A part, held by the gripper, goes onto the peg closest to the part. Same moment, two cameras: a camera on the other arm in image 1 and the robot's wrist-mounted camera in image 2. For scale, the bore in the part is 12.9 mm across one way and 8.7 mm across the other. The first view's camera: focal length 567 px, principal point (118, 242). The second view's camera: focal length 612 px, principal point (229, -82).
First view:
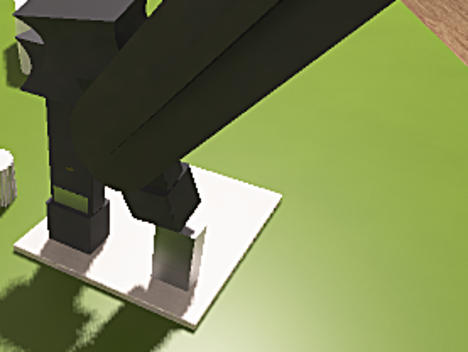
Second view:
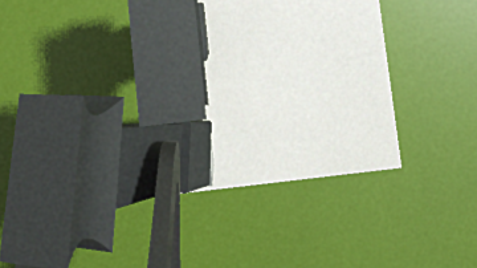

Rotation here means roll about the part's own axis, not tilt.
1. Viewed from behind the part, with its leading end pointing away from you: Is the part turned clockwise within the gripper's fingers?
Yes
